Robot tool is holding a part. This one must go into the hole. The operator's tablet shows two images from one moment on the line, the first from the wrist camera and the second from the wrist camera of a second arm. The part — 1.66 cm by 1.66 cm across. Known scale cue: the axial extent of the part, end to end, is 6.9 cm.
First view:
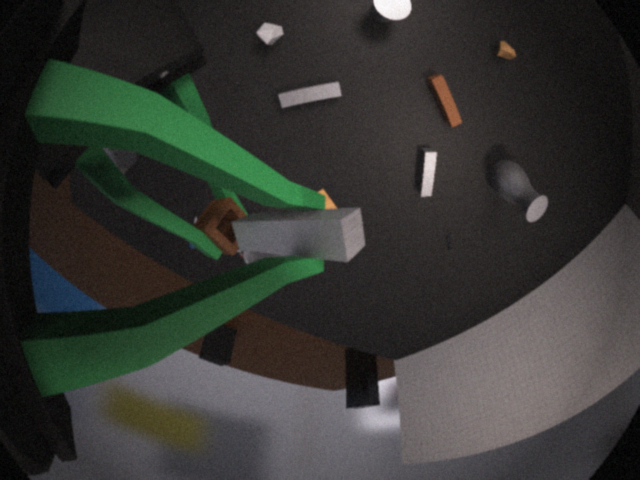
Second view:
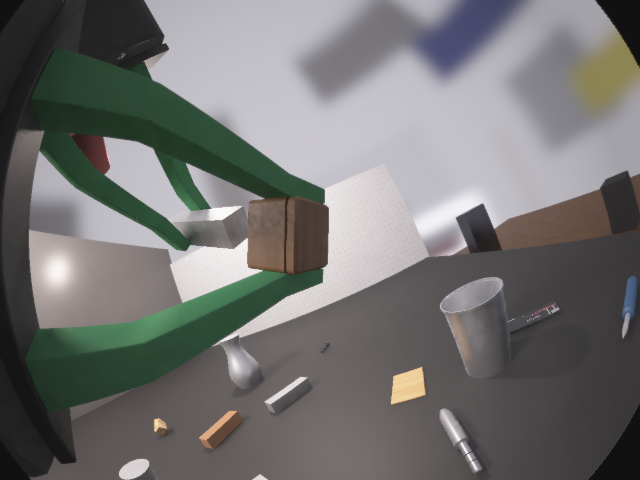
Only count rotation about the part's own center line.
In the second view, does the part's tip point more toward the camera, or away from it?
toward

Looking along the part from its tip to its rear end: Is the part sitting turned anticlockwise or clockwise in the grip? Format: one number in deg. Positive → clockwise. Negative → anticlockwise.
21
